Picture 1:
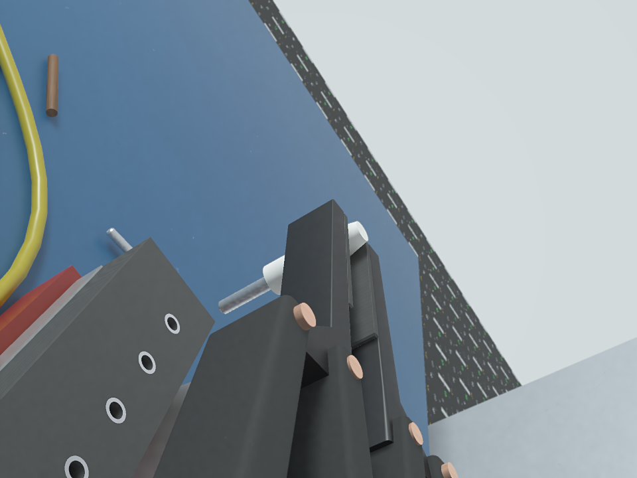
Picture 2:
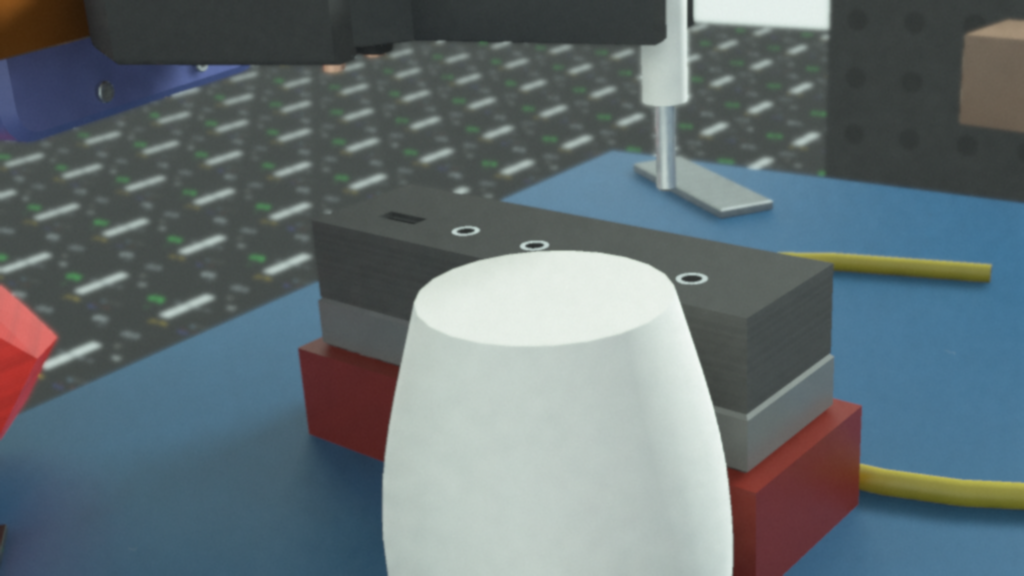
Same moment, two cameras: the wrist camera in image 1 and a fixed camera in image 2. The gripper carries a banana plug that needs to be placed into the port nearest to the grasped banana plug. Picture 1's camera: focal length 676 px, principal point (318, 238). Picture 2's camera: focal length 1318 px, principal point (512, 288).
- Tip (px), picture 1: (221, 308)
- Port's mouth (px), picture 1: (172, 323)
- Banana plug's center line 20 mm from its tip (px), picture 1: (278, 276)
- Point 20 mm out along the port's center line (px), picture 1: (225, 294)
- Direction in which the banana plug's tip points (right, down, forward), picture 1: [-0.83, 0.46, 0.32]
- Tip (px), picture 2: (666, 189)
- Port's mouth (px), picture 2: (691, 278)
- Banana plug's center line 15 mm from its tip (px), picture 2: (665, 115)
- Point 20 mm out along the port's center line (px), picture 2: (690, 184)
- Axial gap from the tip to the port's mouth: 18.9 mm
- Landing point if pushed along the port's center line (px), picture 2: (668, 277)
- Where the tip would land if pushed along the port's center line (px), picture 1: (170, 336)
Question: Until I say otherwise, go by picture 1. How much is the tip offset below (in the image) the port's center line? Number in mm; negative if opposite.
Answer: +3.0
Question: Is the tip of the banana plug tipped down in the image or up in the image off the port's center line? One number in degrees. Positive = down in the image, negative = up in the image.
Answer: 0
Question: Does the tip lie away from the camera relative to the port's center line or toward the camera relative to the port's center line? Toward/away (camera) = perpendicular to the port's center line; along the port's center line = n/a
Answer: Toward
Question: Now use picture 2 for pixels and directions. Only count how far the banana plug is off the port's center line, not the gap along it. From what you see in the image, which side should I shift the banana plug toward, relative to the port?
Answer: The right
